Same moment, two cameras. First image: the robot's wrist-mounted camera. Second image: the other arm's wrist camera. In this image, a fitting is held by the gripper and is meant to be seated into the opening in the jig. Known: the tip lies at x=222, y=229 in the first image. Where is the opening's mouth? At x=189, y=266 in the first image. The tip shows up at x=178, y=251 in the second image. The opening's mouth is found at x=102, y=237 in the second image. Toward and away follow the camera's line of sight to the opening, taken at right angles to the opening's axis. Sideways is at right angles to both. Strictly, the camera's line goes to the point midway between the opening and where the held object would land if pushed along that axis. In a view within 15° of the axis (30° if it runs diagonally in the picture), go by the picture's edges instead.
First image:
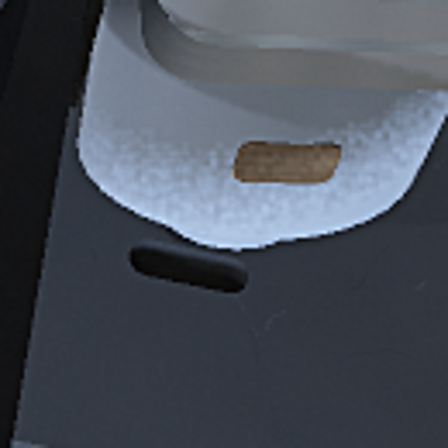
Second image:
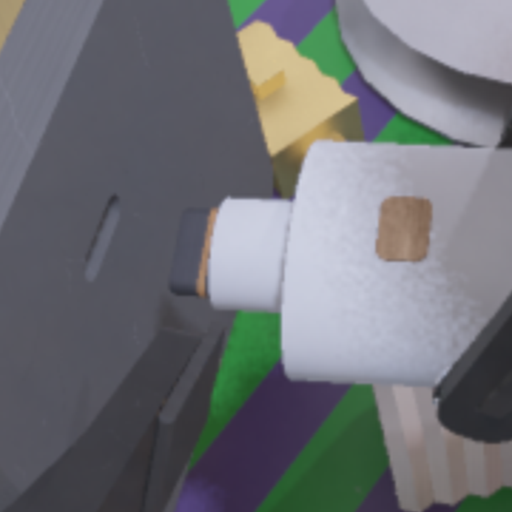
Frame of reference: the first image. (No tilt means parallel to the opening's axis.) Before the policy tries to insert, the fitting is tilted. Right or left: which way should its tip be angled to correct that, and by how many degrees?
Left, 4 degrees
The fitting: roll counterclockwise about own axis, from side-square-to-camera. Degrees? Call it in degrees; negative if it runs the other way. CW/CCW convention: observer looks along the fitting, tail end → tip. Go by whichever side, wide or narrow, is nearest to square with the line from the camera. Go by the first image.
20
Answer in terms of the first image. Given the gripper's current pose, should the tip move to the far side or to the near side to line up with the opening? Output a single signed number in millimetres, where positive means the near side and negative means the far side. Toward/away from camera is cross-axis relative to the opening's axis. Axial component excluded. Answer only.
-0.3
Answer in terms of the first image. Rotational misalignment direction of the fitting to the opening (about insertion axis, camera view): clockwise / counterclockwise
counterclockwise
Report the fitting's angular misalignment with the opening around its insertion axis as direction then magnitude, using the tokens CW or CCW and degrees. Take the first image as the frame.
CCW 10
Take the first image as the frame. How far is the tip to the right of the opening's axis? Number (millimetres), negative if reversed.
1.6
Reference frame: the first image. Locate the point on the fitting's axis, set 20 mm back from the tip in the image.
x=255, y=131
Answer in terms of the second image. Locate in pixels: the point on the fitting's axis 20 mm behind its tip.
x=328, y=258
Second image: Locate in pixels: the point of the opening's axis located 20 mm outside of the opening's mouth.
x=247, y=253
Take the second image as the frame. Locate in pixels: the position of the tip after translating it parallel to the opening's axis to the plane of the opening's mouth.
x=97, y=242
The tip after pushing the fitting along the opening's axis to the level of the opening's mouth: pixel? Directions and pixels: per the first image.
x=200, y=275
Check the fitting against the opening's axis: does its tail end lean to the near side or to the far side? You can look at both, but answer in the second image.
Far side
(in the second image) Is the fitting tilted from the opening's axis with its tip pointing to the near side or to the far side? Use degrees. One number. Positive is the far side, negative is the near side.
-2
